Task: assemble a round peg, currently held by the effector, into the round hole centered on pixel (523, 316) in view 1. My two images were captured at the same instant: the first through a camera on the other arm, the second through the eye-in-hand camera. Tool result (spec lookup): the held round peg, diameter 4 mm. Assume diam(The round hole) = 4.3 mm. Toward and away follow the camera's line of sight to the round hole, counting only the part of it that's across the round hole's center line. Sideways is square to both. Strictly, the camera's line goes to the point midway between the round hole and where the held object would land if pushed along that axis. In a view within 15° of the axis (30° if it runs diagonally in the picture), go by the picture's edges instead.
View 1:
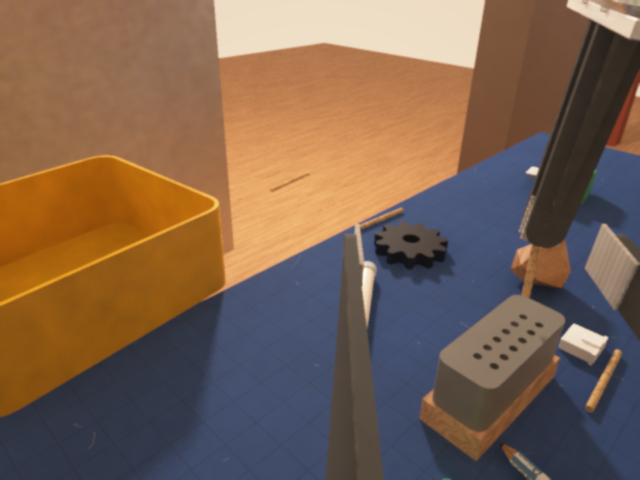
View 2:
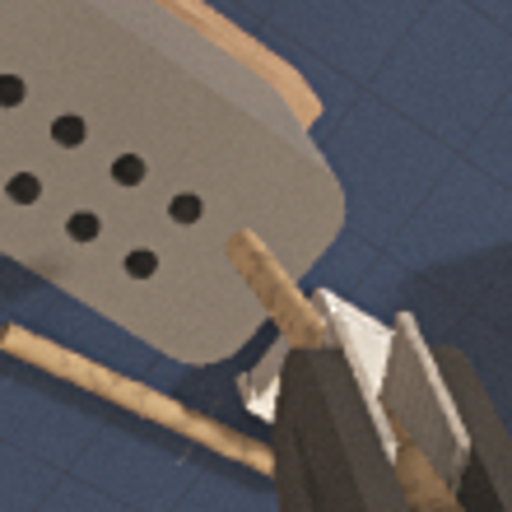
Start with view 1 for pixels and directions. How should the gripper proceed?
Tilt the round peg's back end 3.0° right and 5.3° closer to the camera, pivoting on its leading end. Move the round peg 1.5 mm right and 4.2 mm closer to the camera. Then push it straight in.
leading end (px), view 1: [525, 295]
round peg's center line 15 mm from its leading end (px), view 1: [530, 270]
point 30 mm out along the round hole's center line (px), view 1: [536, 269]
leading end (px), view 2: [241, 246]
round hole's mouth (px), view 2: [185, 209]
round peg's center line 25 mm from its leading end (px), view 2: [319, 349]
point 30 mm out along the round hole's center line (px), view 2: [240, 333]
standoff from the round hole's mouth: 10.6 mm
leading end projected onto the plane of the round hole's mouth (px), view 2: [222, 206]
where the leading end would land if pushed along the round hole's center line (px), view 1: [521, 311]

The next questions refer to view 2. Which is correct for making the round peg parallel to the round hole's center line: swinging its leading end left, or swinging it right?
right

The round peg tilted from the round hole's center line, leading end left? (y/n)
yes
